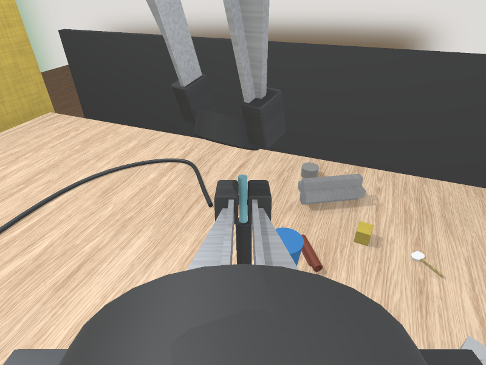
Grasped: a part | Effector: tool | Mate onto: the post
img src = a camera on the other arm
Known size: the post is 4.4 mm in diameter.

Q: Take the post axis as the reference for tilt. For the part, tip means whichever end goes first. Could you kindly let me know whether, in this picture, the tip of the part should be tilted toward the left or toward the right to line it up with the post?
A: The tip should be tilted toward the right.
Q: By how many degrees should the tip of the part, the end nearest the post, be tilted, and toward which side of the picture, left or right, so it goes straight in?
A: 15° to the right
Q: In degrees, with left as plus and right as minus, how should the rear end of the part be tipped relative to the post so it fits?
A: +15°
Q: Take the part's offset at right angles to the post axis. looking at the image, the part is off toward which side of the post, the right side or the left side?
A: the left side
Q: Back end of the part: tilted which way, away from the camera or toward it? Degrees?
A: Away from the camera, 19°
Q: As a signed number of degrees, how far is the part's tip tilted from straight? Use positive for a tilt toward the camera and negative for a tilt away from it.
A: +19°
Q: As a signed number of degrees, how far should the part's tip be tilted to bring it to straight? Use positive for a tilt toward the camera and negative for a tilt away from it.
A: -19°
